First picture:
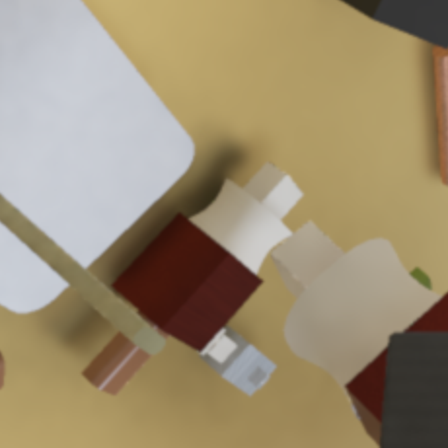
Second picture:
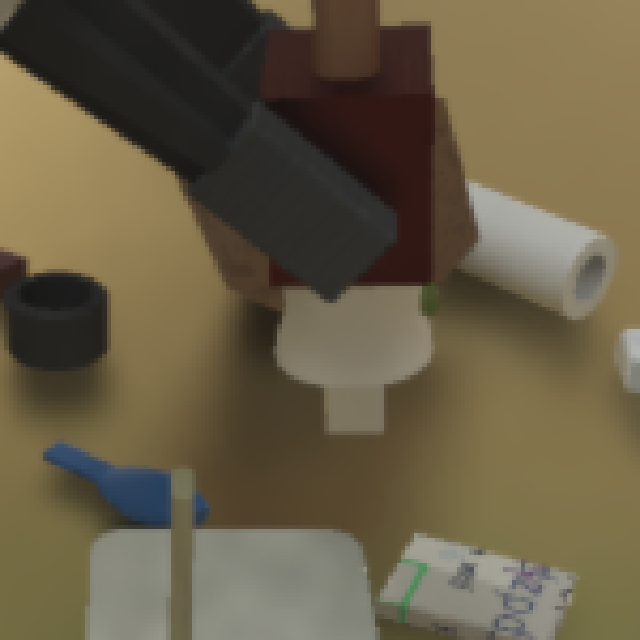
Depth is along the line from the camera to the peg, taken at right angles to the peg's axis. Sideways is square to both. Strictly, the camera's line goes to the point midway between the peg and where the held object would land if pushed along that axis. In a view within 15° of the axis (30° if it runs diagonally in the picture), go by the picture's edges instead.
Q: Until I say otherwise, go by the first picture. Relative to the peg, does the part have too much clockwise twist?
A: Yes.

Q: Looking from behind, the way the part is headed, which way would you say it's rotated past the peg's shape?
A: Clockwise.

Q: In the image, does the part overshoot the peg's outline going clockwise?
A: Yes.

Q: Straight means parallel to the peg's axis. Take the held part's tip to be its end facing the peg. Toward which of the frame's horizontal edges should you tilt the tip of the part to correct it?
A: Toward the bottom edge

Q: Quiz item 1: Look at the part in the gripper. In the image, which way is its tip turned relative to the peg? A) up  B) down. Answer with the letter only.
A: A

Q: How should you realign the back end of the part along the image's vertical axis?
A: Tilt it up

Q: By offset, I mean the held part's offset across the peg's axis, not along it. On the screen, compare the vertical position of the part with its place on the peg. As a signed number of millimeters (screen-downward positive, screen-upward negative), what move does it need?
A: +24 mm

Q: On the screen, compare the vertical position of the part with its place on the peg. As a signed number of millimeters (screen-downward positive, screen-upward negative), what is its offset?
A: -24 mm
